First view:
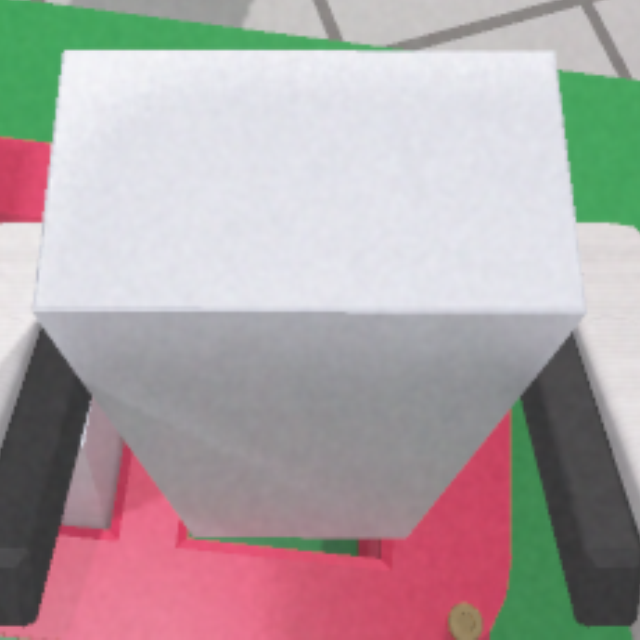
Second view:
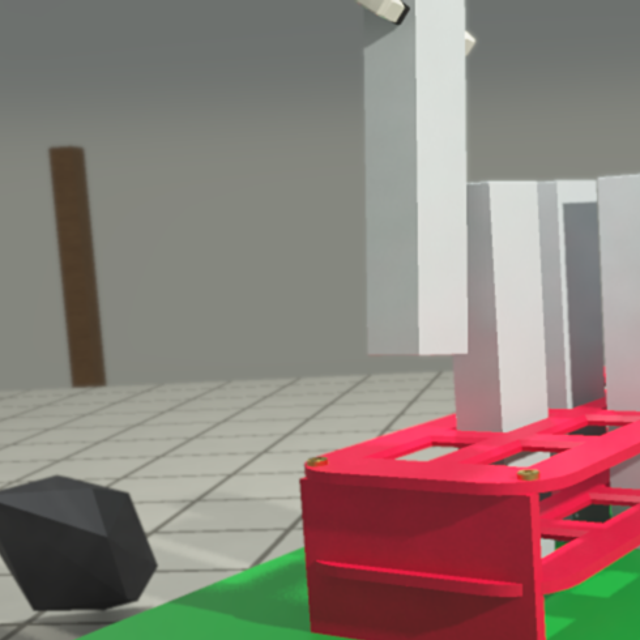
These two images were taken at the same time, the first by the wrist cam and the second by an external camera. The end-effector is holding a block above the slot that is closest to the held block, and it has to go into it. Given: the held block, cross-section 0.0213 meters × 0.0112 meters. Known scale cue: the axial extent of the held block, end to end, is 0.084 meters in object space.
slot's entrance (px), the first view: (290, 488)
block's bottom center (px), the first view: (300, 477)
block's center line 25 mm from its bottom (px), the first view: (301, 433)
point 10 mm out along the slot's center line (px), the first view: (299, 476)
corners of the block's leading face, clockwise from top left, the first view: (199, 419), (401, 419), (406, 538), (194, 537)
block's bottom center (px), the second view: (419, 354)
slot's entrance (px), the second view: (428, 447)
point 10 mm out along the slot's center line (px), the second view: (425, 397)
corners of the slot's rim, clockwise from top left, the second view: (370, 456), (431, 436), (483, 438), (424, 459)
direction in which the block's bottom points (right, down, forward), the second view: [0.01, 1.00, 0.04]
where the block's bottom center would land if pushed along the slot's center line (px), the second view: (424, 446)
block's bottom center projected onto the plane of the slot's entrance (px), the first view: (282, 500)

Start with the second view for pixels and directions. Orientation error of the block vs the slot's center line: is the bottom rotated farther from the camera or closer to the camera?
closer

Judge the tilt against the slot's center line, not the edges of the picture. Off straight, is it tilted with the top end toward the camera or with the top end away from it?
Top away

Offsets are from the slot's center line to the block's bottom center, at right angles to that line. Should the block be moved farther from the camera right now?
No

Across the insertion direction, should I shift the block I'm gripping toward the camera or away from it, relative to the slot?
I should shift it toward the camera.

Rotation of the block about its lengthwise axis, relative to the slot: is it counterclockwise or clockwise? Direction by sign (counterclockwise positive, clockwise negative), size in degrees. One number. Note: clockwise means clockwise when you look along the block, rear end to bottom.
5

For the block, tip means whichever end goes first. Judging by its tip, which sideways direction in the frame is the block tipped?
Left

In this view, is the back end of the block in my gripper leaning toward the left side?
No
